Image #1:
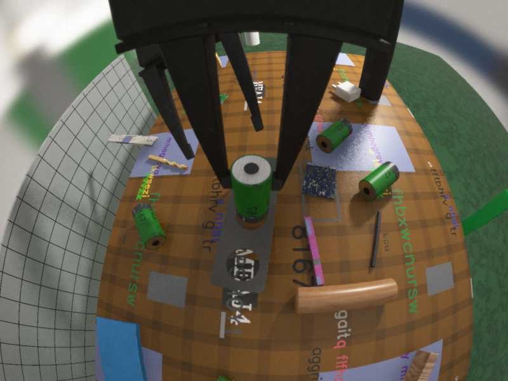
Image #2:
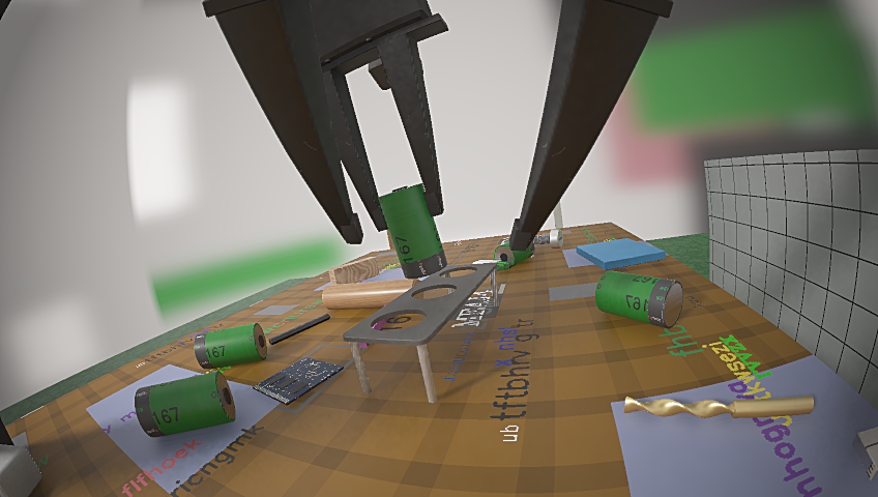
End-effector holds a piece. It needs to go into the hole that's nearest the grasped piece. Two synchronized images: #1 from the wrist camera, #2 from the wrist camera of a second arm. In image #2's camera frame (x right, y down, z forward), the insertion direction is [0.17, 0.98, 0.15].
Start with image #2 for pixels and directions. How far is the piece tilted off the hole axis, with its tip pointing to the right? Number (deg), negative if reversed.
+8

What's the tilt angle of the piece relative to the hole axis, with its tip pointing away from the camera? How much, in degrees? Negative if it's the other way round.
+3
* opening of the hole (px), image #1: (251, 215)
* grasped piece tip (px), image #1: (252, 209)
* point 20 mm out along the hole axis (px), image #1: (248, 207)
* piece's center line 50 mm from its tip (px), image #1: (251, 177)
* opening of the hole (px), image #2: (434, 291)
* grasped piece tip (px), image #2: (426, 270)
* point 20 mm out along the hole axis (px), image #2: (429, 265)
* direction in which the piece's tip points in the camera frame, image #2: [0.29, 0.93, 0.21]
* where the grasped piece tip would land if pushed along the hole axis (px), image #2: (430, 291)
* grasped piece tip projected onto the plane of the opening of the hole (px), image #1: (254, 215)

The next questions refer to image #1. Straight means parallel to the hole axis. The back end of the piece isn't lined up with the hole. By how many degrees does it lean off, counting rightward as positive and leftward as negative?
+8°

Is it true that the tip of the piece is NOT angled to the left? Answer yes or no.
no

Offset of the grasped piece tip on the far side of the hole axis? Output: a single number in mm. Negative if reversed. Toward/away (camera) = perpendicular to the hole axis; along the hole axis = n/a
-1.1
